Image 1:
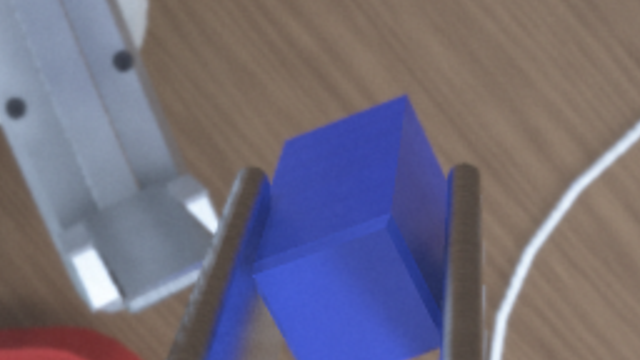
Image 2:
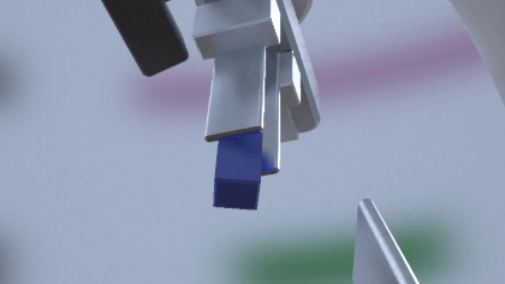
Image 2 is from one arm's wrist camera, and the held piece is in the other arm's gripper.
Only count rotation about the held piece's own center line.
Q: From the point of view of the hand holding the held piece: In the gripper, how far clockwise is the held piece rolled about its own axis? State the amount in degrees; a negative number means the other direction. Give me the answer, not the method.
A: -21.1
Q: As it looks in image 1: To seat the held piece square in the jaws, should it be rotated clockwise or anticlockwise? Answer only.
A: Clockwise
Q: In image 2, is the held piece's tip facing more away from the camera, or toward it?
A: Toward
